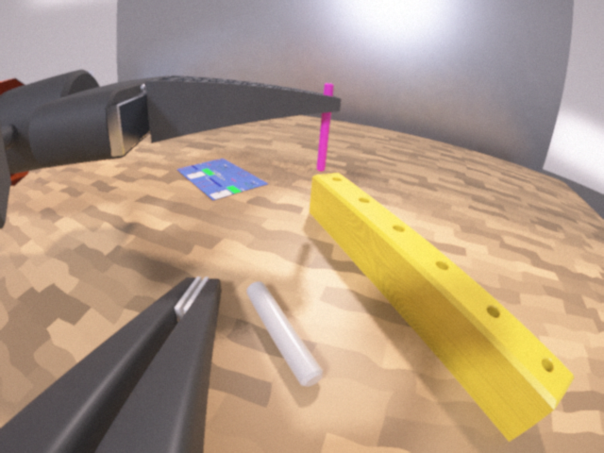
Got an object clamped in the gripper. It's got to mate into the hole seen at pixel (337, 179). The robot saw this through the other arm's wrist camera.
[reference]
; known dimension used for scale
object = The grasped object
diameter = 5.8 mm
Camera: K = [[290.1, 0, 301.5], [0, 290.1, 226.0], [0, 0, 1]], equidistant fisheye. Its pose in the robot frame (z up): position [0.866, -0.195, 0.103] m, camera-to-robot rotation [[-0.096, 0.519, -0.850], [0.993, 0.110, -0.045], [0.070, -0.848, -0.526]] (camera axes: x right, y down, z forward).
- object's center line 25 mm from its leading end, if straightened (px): (324, 133)
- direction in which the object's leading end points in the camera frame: [-0.07, 0.85, 0.53]
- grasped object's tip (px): (320, 170)
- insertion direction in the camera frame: [-0.07, 0.85, 0.53]
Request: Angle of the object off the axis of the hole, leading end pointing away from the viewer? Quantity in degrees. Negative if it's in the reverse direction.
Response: 0
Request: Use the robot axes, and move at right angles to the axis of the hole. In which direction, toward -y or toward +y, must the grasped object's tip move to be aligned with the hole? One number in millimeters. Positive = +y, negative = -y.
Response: 11.7
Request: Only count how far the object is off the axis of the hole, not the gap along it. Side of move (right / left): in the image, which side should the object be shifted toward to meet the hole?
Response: Right
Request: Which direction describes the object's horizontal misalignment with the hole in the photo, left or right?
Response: Left
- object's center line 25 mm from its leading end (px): (324, 133)
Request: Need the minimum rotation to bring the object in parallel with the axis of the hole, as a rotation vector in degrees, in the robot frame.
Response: [0, 0, 0]
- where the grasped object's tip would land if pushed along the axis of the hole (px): (319, 179)
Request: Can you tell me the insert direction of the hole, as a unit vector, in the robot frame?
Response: [0.00, 0.00, -1.00]
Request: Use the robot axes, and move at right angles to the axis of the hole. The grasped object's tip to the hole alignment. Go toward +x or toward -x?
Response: -x
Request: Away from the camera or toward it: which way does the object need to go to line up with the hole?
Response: away
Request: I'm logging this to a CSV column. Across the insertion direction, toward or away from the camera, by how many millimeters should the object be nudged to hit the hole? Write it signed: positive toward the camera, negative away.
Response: -4.4
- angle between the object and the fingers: 90°
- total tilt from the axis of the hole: 0°
